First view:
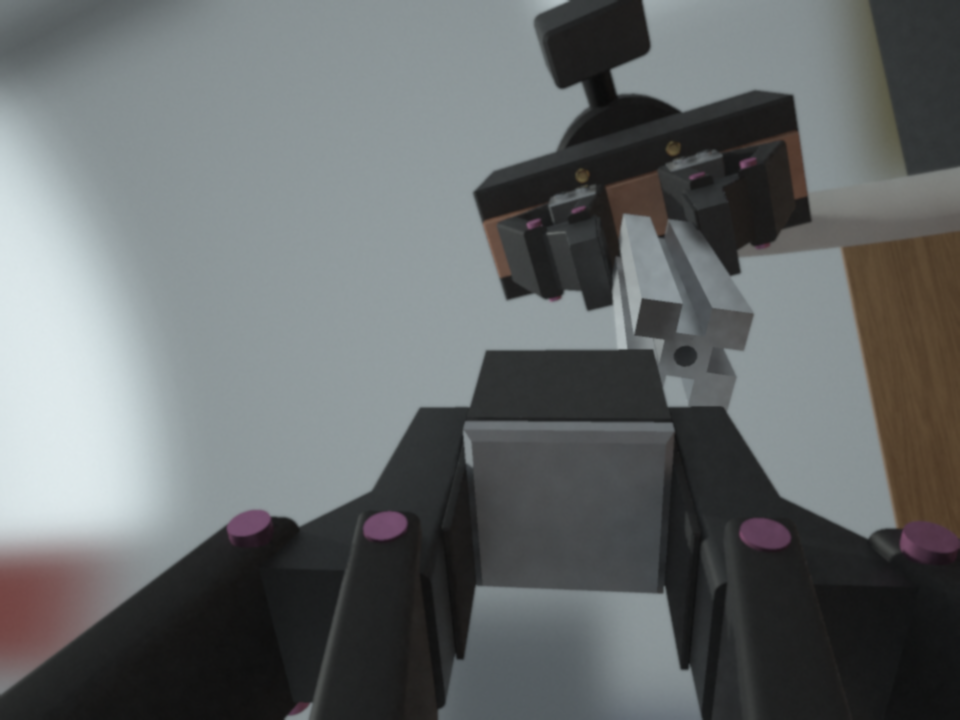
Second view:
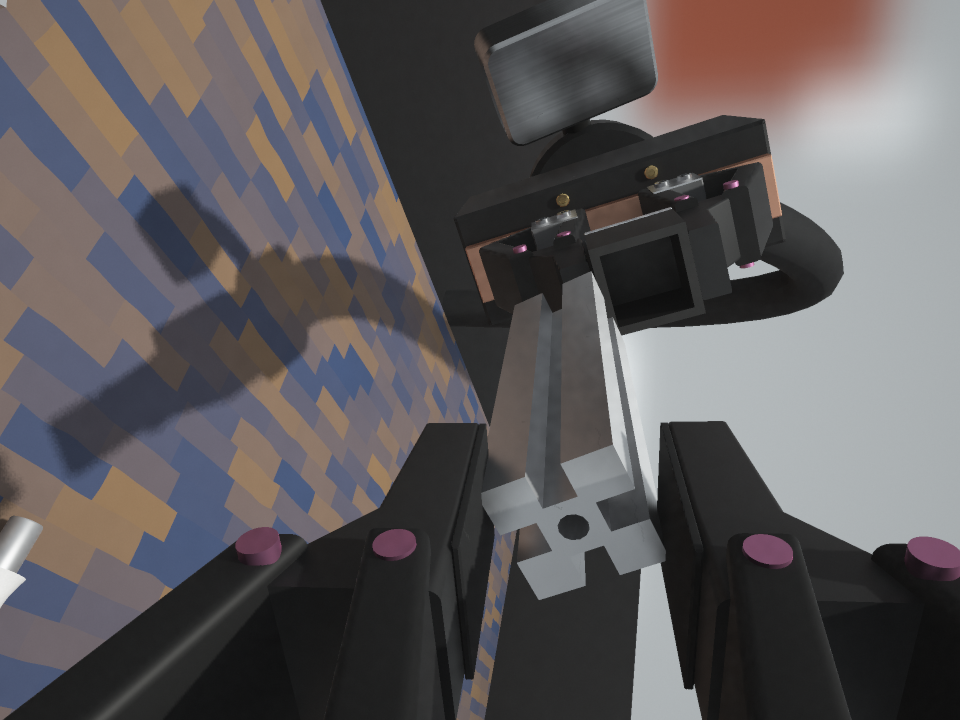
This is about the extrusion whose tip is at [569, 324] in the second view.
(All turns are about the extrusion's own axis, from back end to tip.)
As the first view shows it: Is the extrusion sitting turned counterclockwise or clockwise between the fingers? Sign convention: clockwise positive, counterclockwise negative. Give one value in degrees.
23
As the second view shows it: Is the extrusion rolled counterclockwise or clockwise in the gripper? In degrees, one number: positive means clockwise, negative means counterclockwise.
-23
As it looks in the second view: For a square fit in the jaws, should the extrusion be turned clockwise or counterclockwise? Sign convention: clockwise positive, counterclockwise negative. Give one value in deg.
23
